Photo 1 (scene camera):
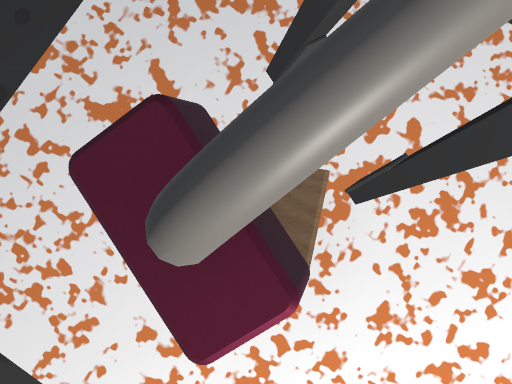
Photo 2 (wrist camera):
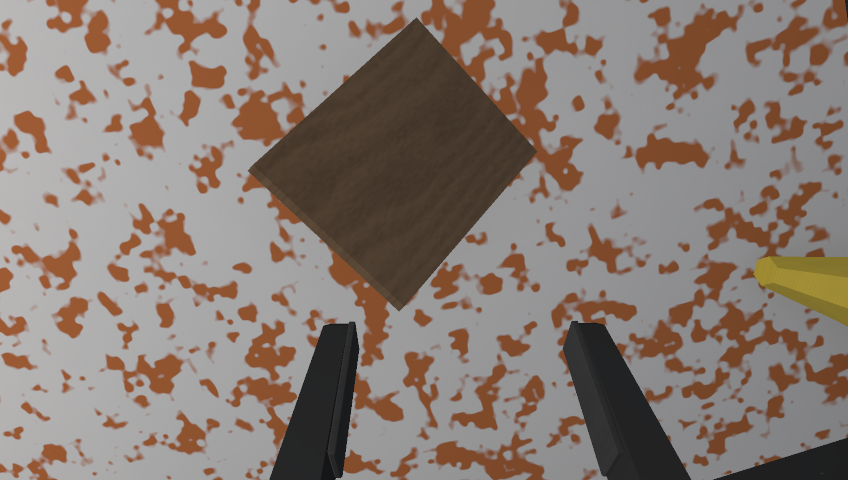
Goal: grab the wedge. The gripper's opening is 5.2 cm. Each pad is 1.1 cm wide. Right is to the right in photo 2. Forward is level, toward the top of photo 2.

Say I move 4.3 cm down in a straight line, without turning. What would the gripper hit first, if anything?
The table
